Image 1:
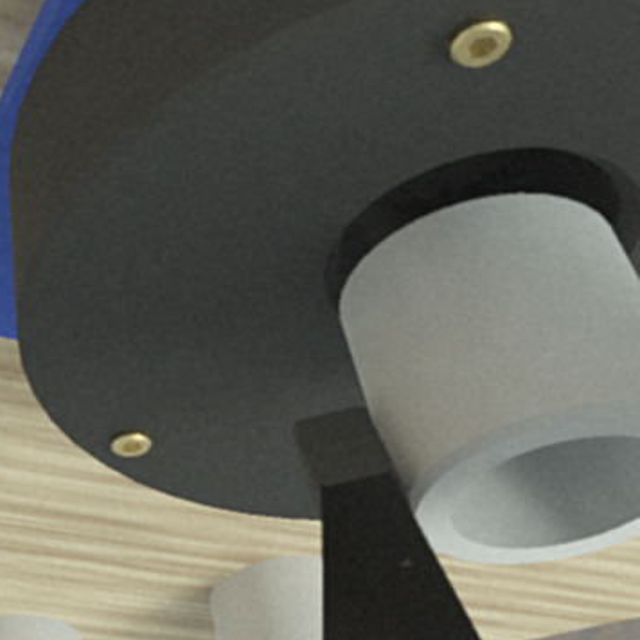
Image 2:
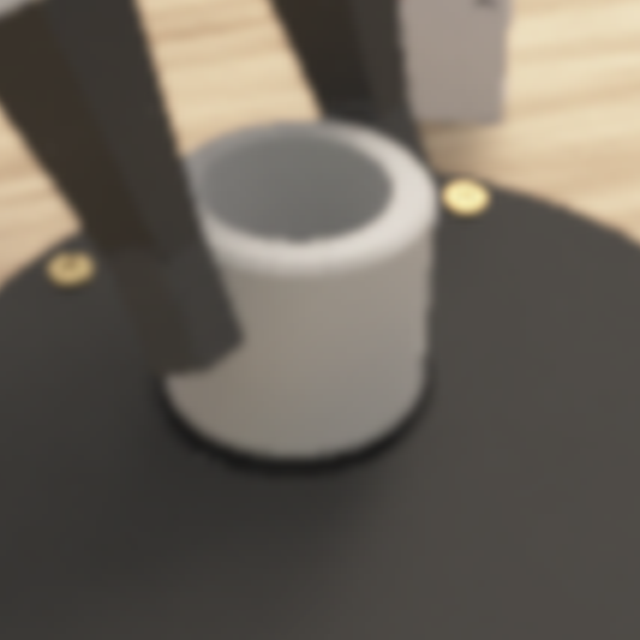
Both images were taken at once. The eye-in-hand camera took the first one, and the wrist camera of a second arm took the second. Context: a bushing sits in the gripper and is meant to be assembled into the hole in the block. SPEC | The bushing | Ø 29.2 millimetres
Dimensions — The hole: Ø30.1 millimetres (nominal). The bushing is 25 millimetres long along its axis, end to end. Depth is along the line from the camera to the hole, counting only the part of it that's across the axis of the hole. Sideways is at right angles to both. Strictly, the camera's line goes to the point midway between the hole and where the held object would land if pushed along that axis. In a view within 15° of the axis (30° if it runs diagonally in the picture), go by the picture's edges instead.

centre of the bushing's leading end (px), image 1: (475, 286)
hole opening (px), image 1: (480, 254)
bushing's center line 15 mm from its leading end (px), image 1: (525, 404)
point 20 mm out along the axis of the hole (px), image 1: (543, 414)
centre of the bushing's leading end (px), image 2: (294, 369)
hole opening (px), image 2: (290, 377)
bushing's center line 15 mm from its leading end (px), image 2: (295, 263)
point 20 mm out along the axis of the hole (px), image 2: (292, 240)
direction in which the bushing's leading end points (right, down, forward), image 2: [-0.05, 0.69, 0.72]
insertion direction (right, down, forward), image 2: [-0.06, 0.67, 0.74]
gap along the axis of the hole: 3.0 mm
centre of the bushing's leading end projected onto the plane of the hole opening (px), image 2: (293, 388)
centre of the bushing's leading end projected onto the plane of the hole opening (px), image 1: (467, 265)
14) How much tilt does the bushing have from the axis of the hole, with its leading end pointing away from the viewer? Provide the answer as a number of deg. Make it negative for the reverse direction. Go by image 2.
-2
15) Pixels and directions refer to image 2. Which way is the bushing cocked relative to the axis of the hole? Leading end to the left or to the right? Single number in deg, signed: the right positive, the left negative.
0
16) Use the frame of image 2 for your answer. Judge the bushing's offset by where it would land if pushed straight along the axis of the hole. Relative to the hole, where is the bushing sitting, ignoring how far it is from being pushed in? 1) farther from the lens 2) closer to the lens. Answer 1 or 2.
2
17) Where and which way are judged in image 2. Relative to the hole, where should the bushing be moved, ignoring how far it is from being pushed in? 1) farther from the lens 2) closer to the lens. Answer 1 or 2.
1
